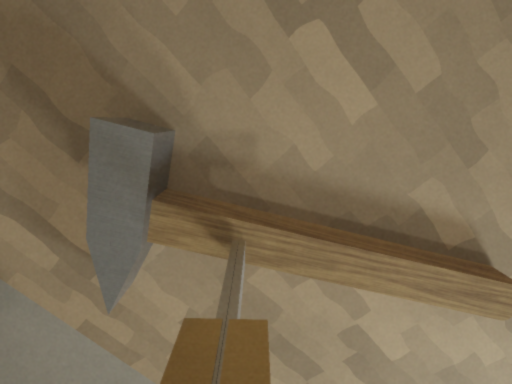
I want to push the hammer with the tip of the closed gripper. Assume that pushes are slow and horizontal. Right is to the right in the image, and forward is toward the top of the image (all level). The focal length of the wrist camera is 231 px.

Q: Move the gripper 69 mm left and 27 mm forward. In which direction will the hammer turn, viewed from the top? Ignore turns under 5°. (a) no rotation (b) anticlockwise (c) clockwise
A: a

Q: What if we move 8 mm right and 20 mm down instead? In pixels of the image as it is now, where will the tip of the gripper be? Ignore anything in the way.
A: [253, 234]

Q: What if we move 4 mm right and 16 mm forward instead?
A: [244, 226]

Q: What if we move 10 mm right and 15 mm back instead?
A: [255, 271]

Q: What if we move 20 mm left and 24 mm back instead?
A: [208, 282]

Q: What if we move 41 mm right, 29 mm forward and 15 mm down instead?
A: [304, 197]
